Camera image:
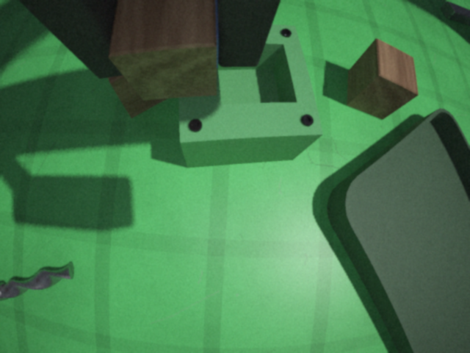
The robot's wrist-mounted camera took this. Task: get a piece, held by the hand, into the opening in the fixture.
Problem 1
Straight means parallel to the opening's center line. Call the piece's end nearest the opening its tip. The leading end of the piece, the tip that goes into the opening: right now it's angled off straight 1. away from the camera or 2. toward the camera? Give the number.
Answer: 1
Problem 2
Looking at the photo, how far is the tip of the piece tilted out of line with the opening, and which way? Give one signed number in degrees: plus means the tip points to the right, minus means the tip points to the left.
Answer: 2°
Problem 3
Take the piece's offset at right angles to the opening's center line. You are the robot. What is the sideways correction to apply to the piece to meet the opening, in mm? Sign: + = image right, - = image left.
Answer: +28.2 mm
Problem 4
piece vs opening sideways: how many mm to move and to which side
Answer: 28.2 mm, right
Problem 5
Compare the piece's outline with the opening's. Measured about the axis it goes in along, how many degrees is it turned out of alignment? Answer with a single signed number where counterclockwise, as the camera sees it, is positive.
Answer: -2 degrees
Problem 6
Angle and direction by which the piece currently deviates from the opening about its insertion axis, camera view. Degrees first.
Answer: 2° clockwise
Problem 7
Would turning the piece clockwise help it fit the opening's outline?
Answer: No.
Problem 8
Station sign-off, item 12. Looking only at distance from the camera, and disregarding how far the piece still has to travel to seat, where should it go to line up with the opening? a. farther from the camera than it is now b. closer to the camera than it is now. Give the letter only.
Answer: a
